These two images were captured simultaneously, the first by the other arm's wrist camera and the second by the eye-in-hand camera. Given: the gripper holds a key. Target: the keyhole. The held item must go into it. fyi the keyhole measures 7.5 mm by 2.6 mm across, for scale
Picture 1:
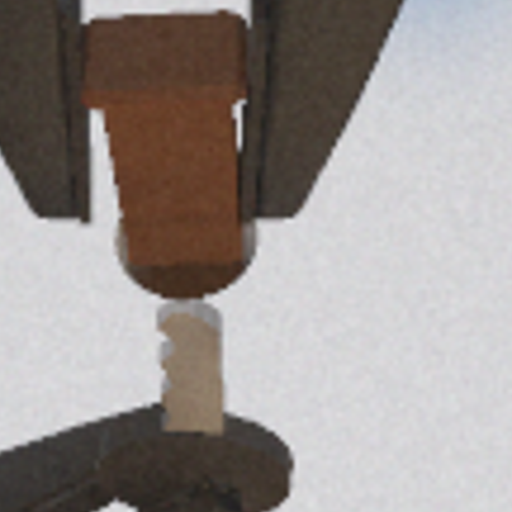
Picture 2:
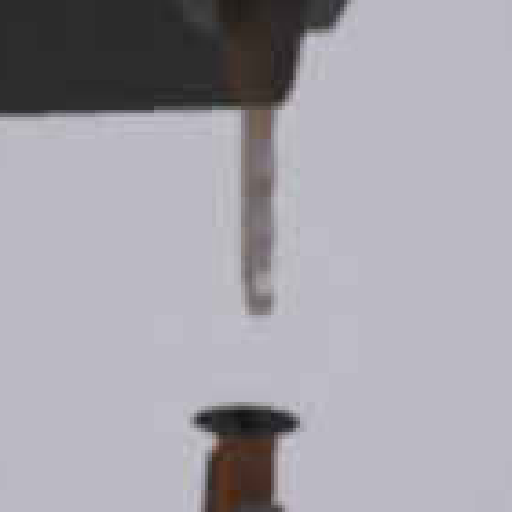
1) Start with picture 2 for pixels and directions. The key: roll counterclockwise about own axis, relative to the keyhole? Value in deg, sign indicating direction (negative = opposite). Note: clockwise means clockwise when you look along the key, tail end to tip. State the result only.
+4.7
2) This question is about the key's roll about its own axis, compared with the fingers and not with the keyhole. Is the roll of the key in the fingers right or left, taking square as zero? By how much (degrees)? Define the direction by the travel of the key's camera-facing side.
right, 16.0 deg
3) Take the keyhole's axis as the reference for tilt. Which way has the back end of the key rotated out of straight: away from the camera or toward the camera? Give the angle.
Toward the camera, 2.3°
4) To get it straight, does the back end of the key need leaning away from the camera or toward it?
Away from the camera
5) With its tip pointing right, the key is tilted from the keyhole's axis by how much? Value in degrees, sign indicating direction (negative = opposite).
+1.9
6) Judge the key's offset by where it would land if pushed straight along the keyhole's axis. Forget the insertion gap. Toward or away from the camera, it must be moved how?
Away from the camera
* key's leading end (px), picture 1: (183,303)
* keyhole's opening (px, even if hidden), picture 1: (186,237)
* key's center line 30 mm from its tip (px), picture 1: (193,447)
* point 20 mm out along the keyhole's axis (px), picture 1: (200,343)
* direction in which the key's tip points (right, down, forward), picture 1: [-0.04, -0.47, -0.88]
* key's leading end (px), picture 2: (259,313)
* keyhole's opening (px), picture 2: (246,421)
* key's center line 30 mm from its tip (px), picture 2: (259,54)
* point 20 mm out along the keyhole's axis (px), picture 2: (251,256)
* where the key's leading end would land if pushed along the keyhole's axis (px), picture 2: (255,424)
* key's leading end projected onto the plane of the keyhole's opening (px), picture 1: (173,229)
